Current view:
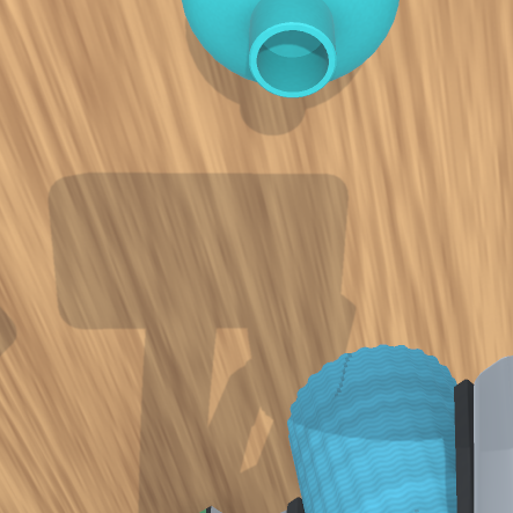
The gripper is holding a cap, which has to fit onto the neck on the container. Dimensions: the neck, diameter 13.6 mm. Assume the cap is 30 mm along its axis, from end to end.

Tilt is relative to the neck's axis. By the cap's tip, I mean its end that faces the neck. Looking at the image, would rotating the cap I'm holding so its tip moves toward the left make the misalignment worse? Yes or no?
Yes
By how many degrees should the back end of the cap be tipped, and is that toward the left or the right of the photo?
8.5°, toward the left.
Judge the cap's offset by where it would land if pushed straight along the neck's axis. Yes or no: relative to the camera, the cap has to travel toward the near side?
Yes
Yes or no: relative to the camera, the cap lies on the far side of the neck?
Yes
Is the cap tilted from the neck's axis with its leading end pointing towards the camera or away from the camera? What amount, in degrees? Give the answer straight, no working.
7.8° away
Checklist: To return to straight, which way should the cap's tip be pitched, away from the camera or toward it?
The tip should be pitched 7.8° toward the camera.
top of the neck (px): (292, 61)
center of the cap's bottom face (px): (374, 415)
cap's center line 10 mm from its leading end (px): (396, 481)
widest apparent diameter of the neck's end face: 88 px
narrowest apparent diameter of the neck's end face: 75 px
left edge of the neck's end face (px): (248, 64)
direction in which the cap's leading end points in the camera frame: [-0.22, -0.49, 0.84]
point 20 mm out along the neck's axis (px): (294, 135)
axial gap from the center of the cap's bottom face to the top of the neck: 71.3 mm
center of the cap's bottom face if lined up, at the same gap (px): (300, 414)
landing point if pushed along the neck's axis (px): (343, 65)
